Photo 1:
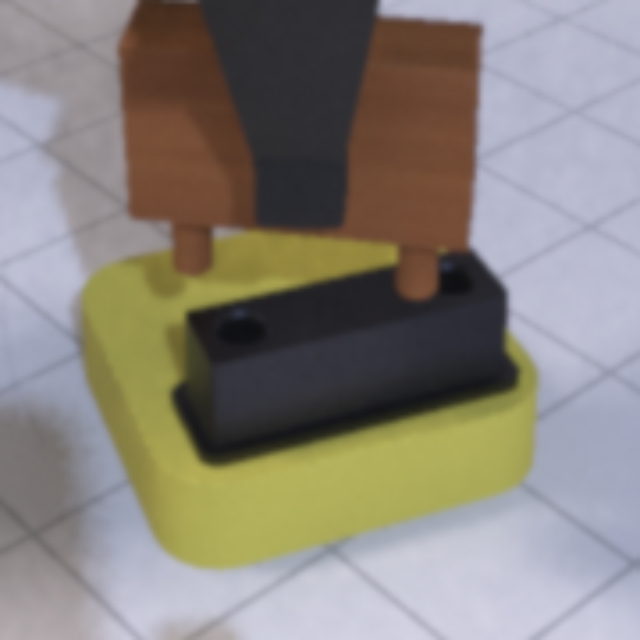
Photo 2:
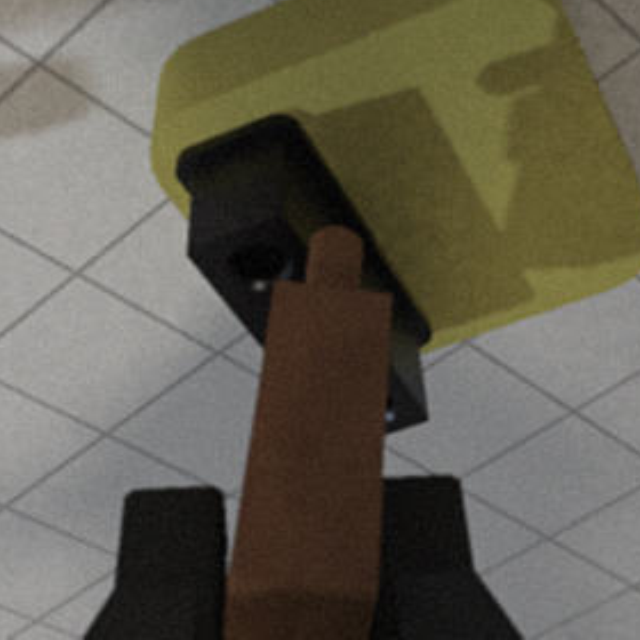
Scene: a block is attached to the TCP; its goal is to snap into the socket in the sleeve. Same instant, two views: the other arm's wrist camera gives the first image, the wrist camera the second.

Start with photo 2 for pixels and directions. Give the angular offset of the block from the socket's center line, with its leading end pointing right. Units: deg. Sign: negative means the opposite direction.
+8
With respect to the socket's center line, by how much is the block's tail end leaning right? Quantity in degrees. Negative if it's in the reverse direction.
-8
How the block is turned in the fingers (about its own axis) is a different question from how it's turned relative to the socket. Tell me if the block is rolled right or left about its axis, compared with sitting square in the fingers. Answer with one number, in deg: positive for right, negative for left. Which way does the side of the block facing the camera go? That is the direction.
+5
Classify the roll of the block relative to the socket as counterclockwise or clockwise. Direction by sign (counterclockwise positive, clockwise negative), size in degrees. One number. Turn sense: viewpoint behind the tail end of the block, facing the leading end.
-30
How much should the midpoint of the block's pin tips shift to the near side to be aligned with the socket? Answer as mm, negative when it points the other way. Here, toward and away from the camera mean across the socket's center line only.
-5.9
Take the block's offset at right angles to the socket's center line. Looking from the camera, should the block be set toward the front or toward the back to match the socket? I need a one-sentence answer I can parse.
It should be set toward the back.
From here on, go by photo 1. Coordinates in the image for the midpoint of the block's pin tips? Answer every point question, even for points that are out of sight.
(304, 277)
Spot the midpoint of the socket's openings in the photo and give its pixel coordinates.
(348, 302)
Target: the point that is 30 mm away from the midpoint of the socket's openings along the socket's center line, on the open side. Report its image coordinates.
(351, 102)
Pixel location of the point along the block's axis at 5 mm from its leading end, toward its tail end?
(303, 248)
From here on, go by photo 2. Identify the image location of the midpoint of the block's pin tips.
(325, 331)
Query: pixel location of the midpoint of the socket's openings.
(316, 342)
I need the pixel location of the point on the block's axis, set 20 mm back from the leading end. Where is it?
(306, 501)
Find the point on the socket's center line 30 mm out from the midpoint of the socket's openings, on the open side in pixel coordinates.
(328, 607)
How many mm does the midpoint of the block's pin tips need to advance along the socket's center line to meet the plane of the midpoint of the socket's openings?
3.1 mm
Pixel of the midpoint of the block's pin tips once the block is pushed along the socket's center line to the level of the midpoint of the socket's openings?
(324, 308)
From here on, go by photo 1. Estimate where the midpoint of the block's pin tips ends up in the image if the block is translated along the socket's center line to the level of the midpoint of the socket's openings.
(304, 297)
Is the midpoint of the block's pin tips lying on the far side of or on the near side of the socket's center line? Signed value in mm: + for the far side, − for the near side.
+1.2
